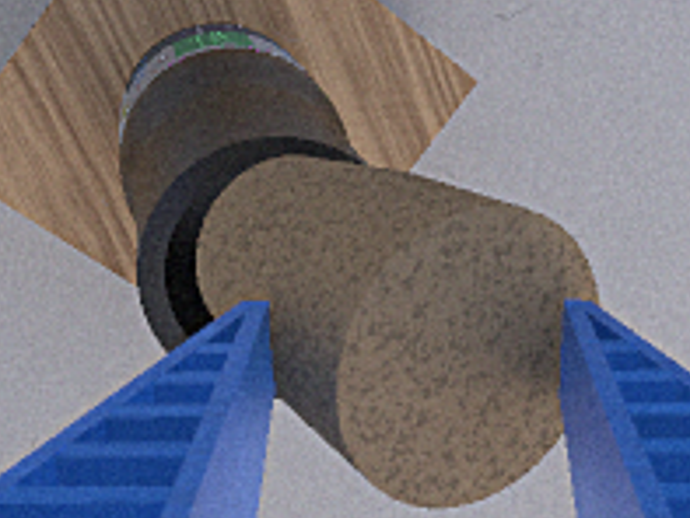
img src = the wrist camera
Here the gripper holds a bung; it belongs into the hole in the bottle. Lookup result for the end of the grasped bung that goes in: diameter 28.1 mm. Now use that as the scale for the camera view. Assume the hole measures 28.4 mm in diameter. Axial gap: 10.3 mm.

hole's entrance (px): (278, 272)
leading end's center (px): (287, 251)
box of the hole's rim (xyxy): [164, 162, 388, 375]
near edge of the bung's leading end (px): (257, 164)
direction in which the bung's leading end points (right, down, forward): [-0.56, -0.29, 0.78]
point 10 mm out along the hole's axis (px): (288, 296)
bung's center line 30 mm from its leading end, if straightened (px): (325, 339)
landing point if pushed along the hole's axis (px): (277, 229)
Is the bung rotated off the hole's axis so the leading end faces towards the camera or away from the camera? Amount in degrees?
towards, 8°
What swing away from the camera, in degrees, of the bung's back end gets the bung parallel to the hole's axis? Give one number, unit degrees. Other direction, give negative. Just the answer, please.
-8
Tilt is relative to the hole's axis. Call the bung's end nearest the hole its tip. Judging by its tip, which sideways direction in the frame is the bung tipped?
Left
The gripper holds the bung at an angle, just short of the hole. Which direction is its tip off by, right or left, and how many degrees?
Left, 18 degrees
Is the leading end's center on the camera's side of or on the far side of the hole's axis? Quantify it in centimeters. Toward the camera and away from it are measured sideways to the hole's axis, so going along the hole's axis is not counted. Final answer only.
camera's side, 0.5 cm
